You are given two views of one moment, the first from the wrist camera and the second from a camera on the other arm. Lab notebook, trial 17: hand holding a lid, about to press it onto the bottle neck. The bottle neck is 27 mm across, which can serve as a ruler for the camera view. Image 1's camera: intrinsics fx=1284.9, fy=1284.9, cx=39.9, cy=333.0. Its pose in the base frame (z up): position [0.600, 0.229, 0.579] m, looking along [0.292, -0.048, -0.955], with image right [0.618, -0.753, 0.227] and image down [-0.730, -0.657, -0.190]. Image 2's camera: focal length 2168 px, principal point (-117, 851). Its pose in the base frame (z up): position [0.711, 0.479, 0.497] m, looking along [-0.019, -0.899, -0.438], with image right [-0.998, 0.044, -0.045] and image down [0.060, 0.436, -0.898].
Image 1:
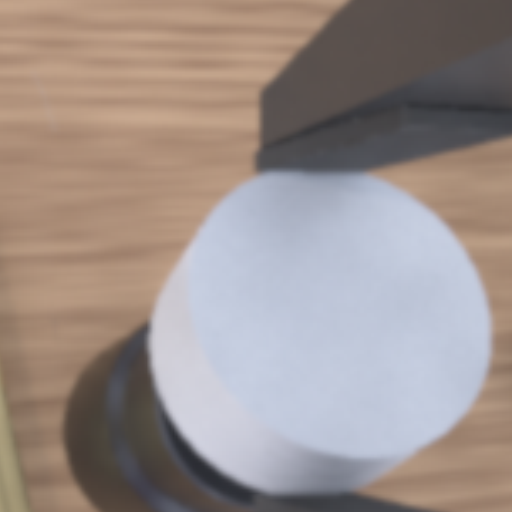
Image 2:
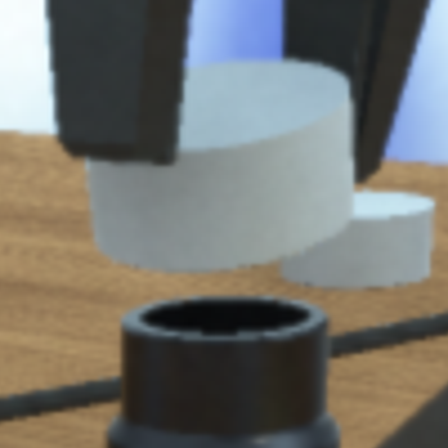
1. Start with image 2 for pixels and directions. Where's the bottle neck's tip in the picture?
(225, 315)
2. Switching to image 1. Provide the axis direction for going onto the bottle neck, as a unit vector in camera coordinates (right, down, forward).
[-0.23, 0.19, 0.96]
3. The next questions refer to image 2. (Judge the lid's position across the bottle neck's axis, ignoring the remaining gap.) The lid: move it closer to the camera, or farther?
Farther
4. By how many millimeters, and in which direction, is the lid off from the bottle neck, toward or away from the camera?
3 mm toward the camera
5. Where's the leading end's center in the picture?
(222, 222)
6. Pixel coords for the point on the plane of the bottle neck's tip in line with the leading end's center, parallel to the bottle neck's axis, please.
(220, 321)
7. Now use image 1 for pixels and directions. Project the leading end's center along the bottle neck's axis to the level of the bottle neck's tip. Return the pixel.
(247, 376)
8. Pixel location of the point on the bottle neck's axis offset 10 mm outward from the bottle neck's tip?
(294, 386)
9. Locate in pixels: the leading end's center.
(289, 358)
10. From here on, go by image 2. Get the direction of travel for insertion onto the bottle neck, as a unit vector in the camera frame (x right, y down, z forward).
[0.05, 0.90, 0.44]
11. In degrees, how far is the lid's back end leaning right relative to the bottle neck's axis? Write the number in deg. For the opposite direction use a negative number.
-5
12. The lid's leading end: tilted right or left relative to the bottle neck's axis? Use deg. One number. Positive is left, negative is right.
-5
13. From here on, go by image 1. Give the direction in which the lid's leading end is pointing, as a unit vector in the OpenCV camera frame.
[-0.18, 0.38, 0.91]
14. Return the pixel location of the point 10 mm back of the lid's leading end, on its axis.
(323, 324)
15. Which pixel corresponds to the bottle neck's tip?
(260, 399)
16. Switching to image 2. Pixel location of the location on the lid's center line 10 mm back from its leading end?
(217, 144)
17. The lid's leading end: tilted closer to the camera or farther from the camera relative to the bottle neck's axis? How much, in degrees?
10 degrees farther
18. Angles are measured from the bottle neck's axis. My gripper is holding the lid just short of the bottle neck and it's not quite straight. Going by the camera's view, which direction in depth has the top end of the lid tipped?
Toward the camera
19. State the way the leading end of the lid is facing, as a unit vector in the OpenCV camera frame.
[0.16, 0.80, 0.57]
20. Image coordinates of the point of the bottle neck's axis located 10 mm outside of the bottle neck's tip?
(226, 237)
